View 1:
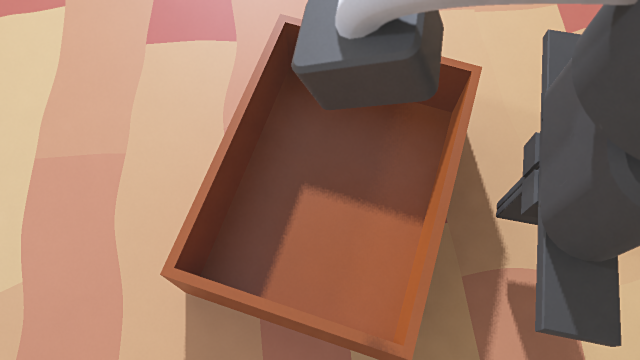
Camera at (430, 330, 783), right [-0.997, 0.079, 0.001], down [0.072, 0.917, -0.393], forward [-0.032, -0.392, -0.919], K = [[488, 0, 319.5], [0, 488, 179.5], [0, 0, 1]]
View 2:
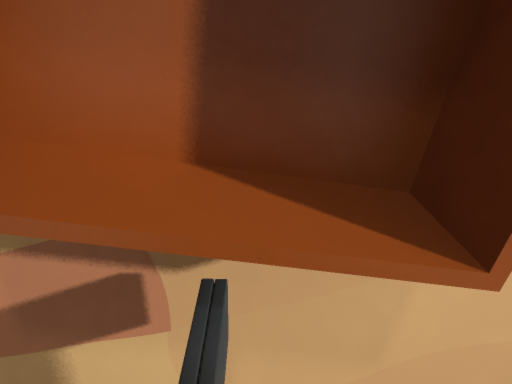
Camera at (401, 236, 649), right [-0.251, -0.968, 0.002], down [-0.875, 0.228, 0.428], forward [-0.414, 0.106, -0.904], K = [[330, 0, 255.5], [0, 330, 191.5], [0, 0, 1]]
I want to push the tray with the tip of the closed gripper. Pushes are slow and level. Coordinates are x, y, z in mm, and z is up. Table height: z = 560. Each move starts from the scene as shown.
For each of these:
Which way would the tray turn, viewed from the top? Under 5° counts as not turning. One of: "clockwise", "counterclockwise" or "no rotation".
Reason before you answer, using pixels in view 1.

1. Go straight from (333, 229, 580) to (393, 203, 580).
Center of mass: (334, 184)
Path: (509, 137) to (375, 100)
Looking along the push, its line passes 46 mm right of the center of mass.
Pushing on the right turns it counterclockwise.
Answer: counterclockwise

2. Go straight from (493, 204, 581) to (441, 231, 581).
Center of mass: (334, 184)
Path: (167, 114) to (279, 157)
The line of the push goes through the center of mass.
That leaves almost no lever to turn it.
Answer: no rotation
